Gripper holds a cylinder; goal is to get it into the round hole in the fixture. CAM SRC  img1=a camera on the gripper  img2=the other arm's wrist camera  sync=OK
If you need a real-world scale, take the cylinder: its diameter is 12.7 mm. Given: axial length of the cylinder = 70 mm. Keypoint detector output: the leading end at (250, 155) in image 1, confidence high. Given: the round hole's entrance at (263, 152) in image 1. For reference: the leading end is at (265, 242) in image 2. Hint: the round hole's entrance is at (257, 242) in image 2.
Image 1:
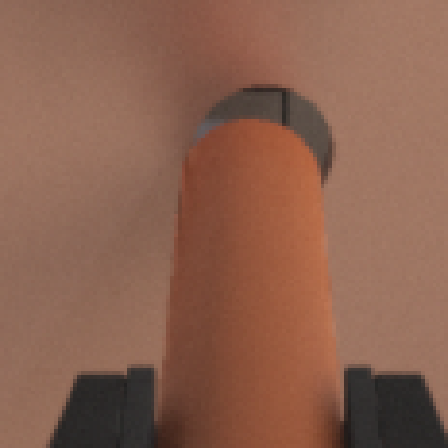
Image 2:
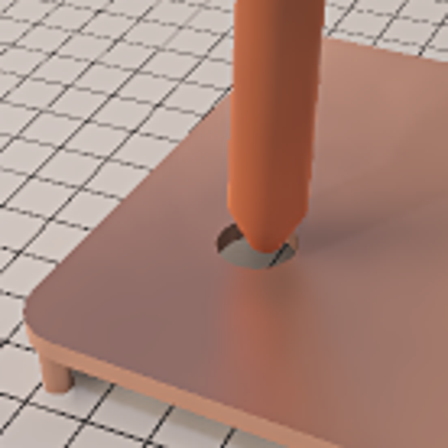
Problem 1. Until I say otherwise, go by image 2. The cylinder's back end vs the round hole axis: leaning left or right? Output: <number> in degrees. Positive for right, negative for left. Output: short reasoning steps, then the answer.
Leading end at (265, 242)
30 mm back along its center line: (275, 83)
If it were straight, that would be at (261, 80)
The difference has a component of 13.4 px right
At about 6.83 px/mm, that's 13.4 / 6.83 = 2.0 mm
Its back end leans asin(2.0 / 30) = 4° that way, so its leading end points left
Answer: 4
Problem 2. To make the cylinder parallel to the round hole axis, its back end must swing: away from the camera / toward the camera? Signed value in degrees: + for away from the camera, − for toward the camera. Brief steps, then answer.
If it were straight, the cylinder would be seen about 53° from end-on
It's seen about 51° from end-on
Its back end leans 53 - 51 = 2° toward the camera, so its leading end points away from the camera
Answer: 2
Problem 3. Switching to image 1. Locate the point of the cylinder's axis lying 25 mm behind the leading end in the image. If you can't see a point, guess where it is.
(250, 260)
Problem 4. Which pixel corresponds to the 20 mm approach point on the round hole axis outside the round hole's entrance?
(282, 233)
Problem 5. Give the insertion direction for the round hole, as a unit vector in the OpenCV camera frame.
[-0.07, -0.26, 0.96]
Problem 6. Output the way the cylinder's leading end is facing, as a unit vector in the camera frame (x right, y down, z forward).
[0.00, -0.26, 0.97]
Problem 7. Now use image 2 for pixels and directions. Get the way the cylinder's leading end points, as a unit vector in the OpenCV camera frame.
[-0.01, 0.78, 0.63]
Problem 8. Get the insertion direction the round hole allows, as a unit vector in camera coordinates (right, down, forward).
[0.06, 0.80, 0.60]
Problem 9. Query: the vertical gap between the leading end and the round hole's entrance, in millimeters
0.3 mm
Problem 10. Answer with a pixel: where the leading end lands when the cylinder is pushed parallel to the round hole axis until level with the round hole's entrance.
(265, 244)
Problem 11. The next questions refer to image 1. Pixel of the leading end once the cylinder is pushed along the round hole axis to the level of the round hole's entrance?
(249, 154)
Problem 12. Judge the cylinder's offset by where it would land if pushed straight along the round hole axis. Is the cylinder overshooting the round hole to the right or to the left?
left
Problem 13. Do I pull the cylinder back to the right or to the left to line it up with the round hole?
right
